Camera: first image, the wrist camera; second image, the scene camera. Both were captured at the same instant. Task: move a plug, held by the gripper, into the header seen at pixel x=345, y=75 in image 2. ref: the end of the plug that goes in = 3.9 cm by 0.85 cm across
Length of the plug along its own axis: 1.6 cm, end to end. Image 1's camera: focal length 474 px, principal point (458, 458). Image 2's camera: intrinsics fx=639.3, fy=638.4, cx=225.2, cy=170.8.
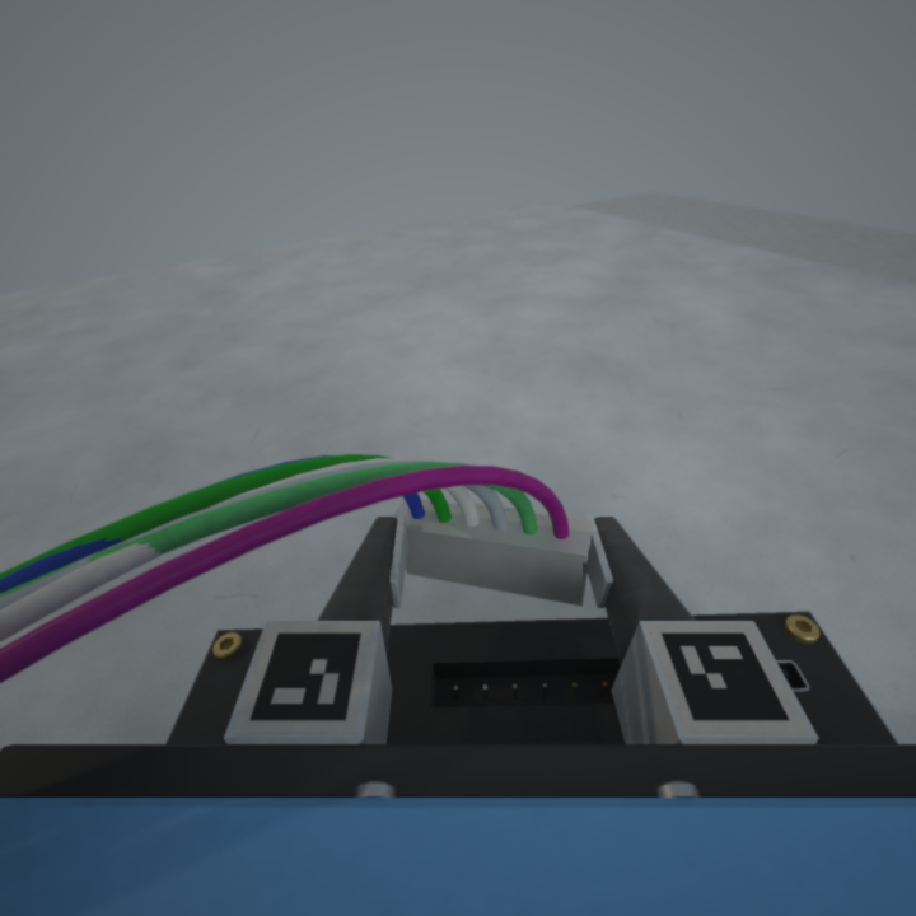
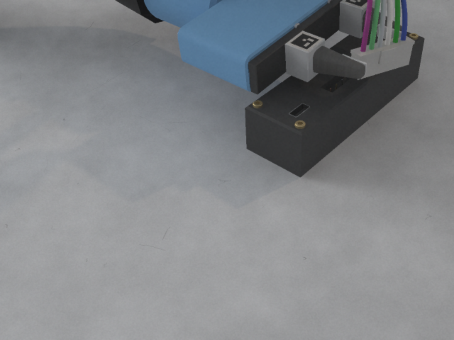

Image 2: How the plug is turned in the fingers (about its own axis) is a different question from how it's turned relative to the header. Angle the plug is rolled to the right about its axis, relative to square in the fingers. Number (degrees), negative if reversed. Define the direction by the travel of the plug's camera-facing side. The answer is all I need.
-18.9
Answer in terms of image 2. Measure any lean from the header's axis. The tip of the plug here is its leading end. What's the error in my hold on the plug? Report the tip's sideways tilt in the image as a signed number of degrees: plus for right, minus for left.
-2.8°
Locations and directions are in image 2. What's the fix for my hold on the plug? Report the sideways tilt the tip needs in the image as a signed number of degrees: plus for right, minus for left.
2.8°
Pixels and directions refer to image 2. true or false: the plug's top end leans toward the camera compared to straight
false
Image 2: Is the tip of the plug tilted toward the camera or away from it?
toward
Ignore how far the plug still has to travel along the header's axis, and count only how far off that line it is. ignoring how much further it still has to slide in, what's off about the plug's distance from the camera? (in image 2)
it's too close
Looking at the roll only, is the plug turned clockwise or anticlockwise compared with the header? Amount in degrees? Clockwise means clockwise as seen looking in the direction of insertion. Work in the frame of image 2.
clockwise, 18.4°
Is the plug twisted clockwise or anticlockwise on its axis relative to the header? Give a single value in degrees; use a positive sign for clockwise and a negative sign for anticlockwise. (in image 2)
18.4
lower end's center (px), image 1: (494, 574)
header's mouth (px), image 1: (529, 682)
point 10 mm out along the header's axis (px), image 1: (531, 655)
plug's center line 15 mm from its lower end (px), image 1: (486, 526)
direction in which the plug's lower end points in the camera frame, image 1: [0.15, 0.79, 0.60]
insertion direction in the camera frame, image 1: [0.07, 0.79, 0.61]
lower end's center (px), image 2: (379, 69)
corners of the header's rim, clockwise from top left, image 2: (320, 87), (357, 59), (369, 64), (332, 92)
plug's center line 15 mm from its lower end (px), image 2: (383, 46)
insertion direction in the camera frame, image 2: [0.05, 0.74, 0.67]
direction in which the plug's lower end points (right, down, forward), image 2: [-0.01, 0.78, 0.62]
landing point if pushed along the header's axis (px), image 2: (377, 82)
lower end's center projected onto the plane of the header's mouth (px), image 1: (495, 600)
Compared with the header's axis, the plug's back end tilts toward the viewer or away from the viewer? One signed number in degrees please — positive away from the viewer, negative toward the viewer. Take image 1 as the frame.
0.0
